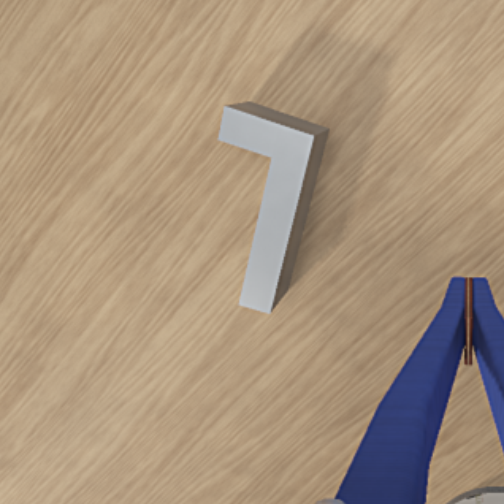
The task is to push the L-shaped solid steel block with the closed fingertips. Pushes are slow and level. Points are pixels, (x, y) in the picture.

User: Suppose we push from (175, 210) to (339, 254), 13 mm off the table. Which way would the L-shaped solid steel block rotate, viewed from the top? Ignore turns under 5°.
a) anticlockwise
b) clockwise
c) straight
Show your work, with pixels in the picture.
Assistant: In the picture, it goes mostly right.
The center of mass is at (279, 199).
The push's line passes below the center of mass.
Pushing right, below the center of mass, turns it counterclockwise.
Answer: a
